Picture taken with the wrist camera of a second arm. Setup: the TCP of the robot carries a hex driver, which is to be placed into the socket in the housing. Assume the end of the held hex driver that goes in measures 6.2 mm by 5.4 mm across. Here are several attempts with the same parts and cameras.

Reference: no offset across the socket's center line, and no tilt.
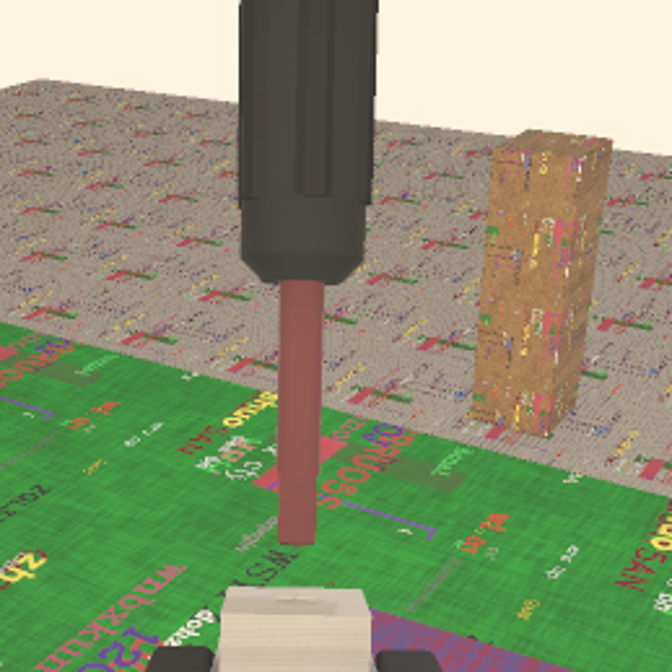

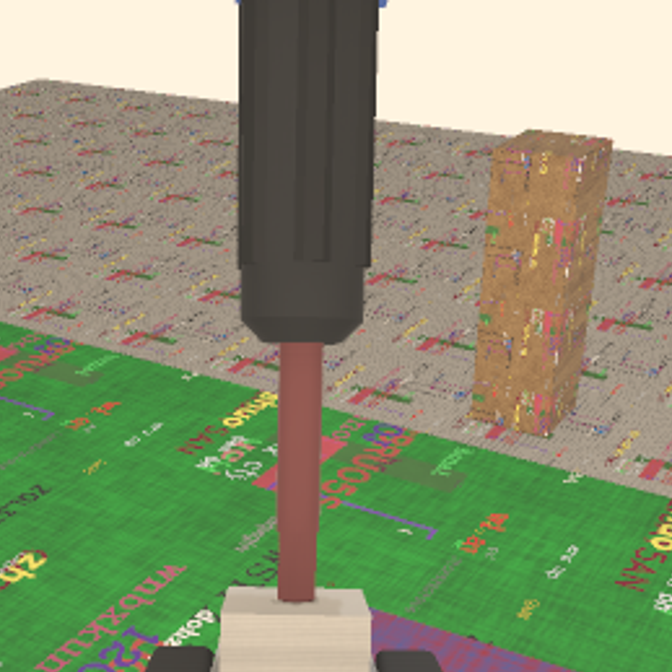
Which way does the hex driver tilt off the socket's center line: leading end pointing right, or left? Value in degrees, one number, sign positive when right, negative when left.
0
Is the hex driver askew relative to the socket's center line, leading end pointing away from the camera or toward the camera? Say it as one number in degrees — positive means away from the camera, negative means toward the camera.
0
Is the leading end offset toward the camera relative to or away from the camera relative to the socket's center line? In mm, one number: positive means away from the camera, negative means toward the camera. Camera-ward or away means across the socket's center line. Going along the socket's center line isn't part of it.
-0.2
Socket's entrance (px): (295, 600)

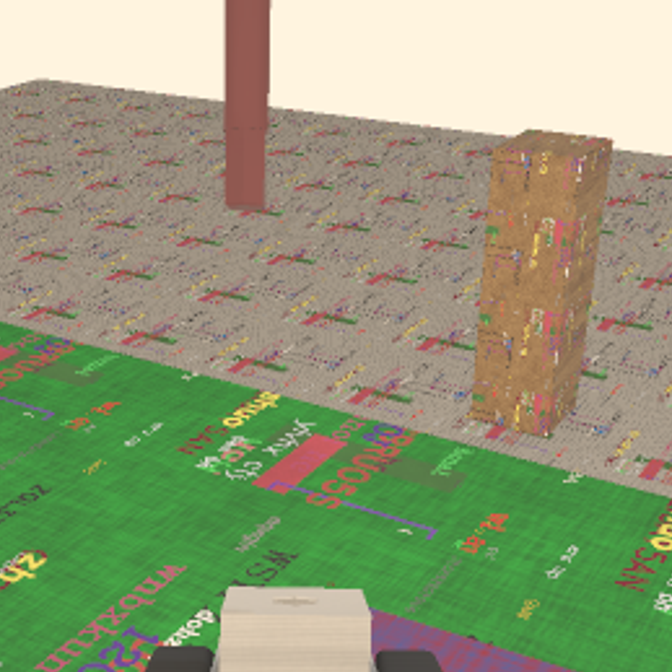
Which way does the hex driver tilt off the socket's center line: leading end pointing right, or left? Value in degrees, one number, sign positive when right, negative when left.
0
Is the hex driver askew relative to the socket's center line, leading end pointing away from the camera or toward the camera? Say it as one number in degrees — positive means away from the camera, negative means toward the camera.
0
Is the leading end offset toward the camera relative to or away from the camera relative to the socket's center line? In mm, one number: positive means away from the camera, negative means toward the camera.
3.8
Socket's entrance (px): (295, 600)

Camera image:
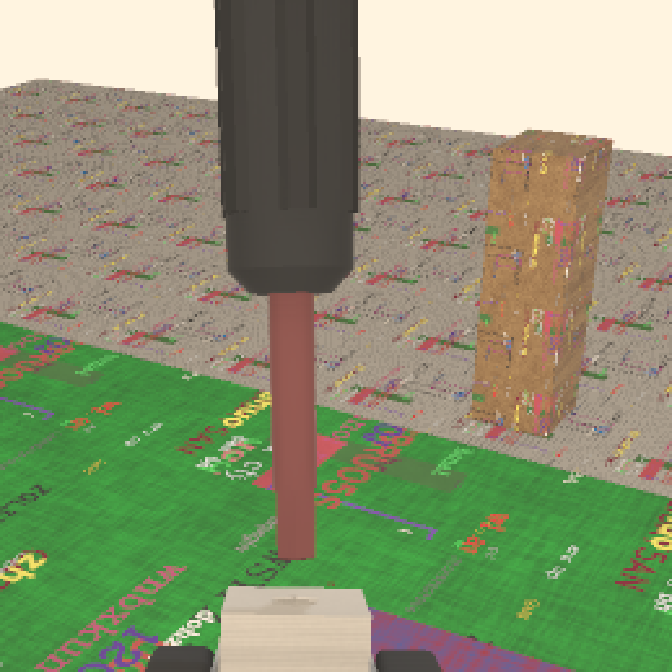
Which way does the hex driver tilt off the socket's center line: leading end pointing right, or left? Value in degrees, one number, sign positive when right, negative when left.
2
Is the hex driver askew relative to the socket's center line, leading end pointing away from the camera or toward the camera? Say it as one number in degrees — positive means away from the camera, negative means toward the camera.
3
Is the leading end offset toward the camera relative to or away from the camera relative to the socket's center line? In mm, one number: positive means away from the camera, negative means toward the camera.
-1.8
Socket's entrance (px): (295, 600)

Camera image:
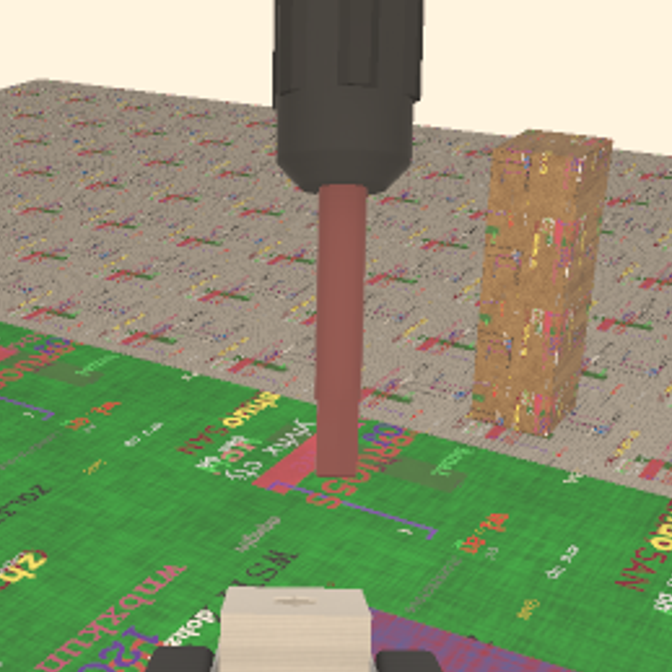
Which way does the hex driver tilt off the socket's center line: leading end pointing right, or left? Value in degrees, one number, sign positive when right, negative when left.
0
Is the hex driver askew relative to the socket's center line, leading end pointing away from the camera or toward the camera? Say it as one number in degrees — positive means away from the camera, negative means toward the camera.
0
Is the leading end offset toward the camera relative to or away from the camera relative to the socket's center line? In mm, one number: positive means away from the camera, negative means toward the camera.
-10.9
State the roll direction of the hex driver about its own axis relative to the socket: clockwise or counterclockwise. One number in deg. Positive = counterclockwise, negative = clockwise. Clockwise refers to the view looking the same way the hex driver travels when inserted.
-1
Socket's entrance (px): (295, 600)

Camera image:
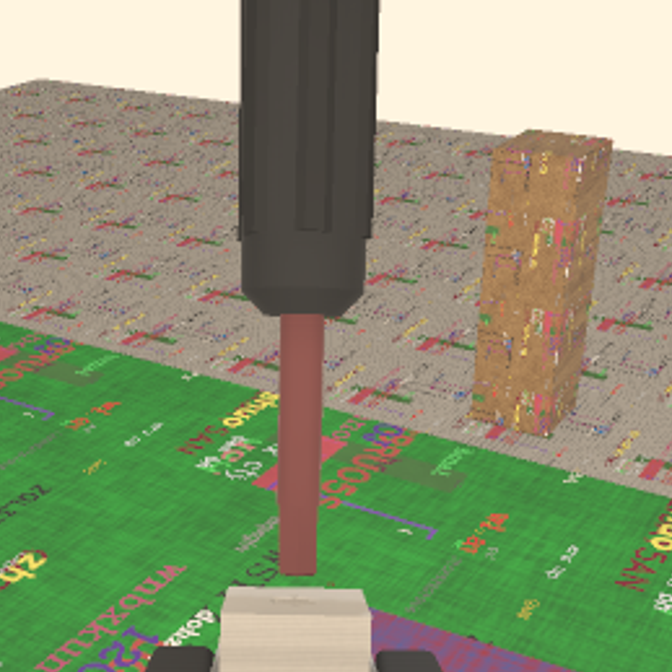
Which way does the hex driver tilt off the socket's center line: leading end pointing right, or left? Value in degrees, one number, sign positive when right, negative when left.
0
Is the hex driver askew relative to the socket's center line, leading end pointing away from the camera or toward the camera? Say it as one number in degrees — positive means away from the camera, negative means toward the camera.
0
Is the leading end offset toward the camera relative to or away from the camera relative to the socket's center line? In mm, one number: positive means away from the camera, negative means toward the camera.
0.0
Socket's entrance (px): (295, 600)

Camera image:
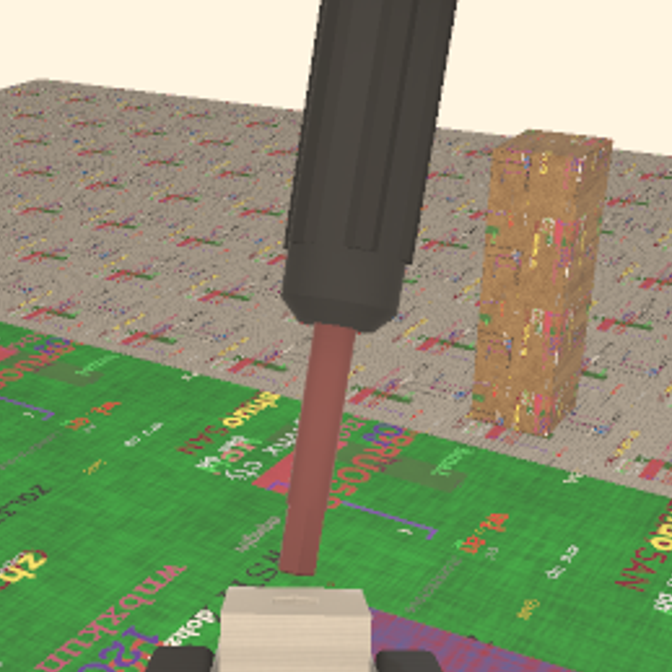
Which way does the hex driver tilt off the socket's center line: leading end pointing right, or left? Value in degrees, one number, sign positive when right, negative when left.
-8
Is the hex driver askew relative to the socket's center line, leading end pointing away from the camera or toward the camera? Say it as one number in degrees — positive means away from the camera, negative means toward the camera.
-1
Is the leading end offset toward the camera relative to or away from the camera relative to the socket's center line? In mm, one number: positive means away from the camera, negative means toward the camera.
5.8
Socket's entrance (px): (295, 600)

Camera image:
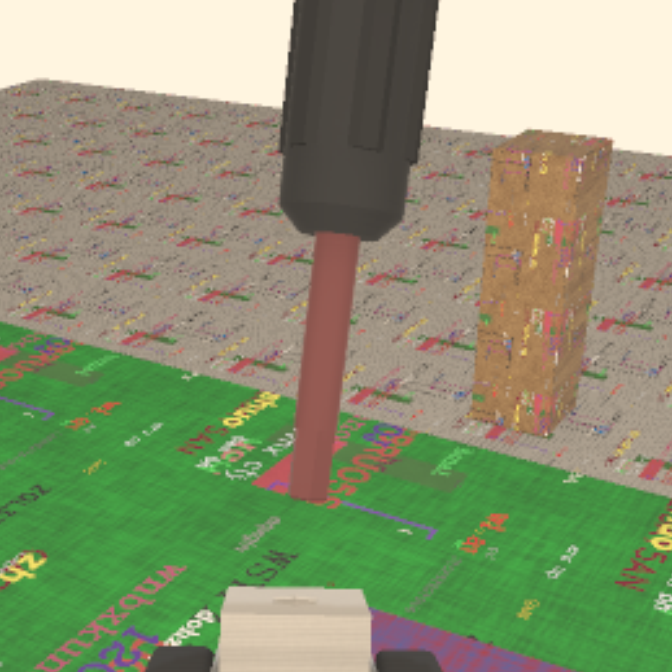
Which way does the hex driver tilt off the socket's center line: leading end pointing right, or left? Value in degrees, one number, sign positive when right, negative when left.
-5
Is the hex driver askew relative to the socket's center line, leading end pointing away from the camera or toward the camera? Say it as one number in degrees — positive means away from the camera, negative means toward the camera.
2
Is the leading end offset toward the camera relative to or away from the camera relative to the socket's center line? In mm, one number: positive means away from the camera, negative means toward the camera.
0.8
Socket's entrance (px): (295, 600)
